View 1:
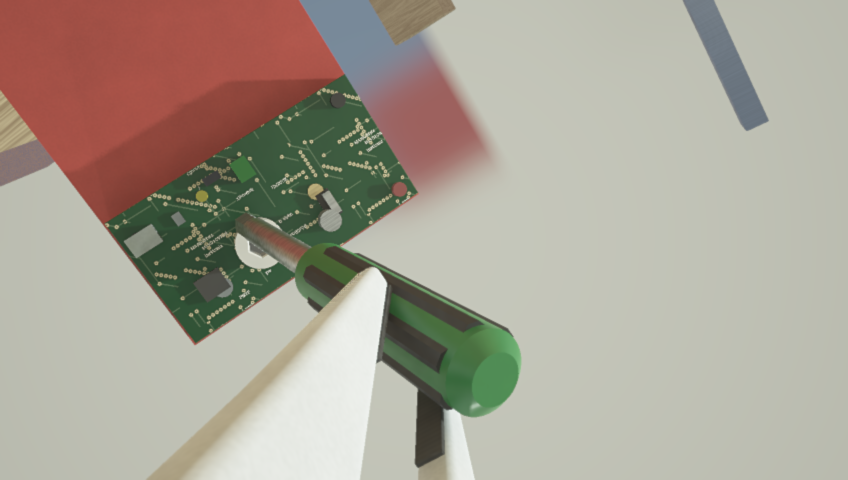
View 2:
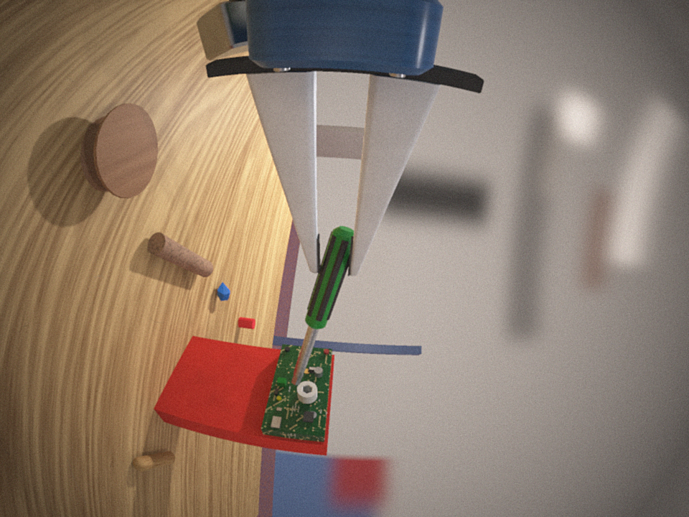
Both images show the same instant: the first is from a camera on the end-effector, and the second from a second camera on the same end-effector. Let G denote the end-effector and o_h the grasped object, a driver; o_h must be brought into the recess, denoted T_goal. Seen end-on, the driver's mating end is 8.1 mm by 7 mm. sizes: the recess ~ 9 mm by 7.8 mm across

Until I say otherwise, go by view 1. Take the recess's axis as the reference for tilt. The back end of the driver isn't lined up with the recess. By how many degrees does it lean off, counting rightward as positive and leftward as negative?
+15°

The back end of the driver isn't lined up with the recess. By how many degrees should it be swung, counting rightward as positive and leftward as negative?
-15°

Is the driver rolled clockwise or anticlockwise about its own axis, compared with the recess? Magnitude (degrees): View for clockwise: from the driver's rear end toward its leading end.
0 deg

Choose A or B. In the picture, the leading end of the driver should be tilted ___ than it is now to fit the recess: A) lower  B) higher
A

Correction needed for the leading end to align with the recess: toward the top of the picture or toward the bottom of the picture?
down

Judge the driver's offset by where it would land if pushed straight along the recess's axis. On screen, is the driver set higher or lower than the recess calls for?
higher
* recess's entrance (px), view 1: [260, 244]
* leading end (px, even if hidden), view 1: [245, 224]
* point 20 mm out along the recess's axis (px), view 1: [264, 250]
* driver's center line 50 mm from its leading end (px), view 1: [301, 259]
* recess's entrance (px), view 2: [307, 389]
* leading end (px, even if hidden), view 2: [295, 382]
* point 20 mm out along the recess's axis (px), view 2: [306, 375]
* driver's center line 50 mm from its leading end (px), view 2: [310, 338]
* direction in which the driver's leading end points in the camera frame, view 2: [-0.31, 0.89, 0.35]
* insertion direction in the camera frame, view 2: [-0.07, 0.86, 0.50]
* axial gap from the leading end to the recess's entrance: 9.0 mm
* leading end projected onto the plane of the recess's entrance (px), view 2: [296, 388]
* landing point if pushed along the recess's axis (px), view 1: [244, 222]

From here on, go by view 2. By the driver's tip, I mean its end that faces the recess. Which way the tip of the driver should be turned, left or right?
It should be turned to the right.

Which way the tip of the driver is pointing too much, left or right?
It points too much to the left.

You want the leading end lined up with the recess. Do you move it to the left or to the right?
right

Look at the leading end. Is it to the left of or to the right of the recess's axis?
left
